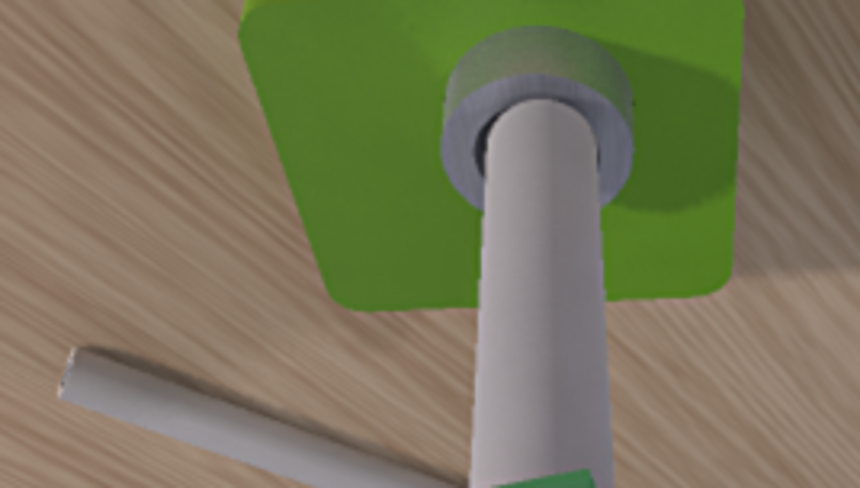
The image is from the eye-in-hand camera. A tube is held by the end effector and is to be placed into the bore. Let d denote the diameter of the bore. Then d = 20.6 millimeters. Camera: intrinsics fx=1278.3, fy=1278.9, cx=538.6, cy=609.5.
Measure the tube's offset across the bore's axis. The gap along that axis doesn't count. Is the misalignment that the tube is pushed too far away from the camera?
No
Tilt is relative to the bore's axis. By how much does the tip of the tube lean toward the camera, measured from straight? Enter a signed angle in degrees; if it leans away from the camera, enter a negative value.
-12°
